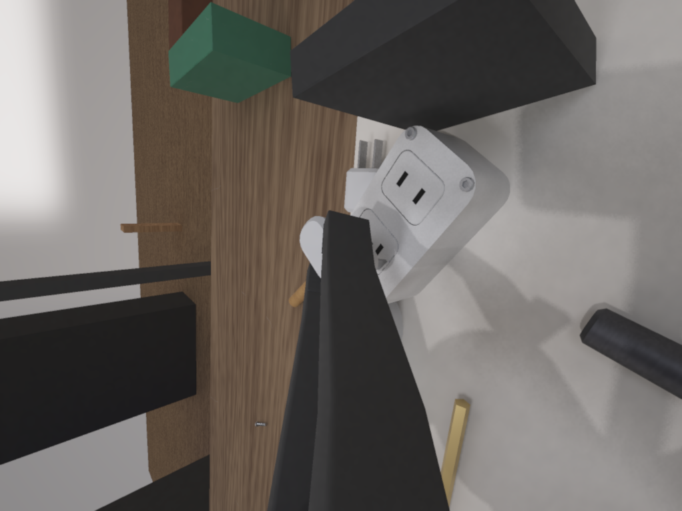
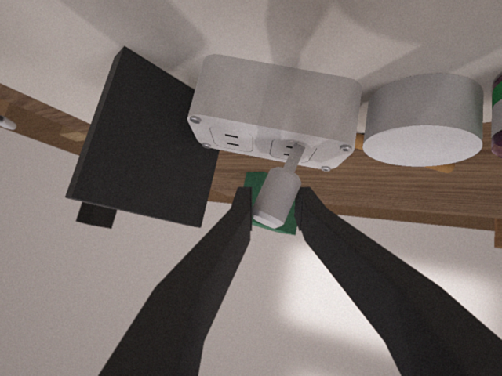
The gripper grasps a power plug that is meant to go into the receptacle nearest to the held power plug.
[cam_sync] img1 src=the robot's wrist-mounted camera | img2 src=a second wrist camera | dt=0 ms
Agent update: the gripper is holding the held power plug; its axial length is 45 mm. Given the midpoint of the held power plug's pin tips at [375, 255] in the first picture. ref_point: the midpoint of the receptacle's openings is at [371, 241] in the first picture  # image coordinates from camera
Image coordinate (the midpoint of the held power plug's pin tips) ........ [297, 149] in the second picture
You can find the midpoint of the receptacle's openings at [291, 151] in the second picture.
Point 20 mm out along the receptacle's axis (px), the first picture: [344, 244]
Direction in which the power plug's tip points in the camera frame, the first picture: [0.61, 0.08, 0.79]
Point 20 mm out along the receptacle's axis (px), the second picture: [285, 184]
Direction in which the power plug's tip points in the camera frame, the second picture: [0.42, -0.88, 0.20]
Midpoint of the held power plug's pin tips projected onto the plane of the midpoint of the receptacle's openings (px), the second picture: [298, 148]
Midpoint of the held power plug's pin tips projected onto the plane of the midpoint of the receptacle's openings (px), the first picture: [376, 255]
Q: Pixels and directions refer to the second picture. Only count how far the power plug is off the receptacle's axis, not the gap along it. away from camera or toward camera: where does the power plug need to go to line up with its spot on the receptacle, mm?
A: away from camera, 7 mm
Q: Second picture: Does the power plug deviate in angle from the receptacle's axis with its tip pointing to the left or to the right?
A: Right
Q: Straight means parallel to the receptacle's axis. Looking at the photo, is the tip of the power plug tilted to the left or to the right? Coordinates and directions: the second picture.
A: To the right.
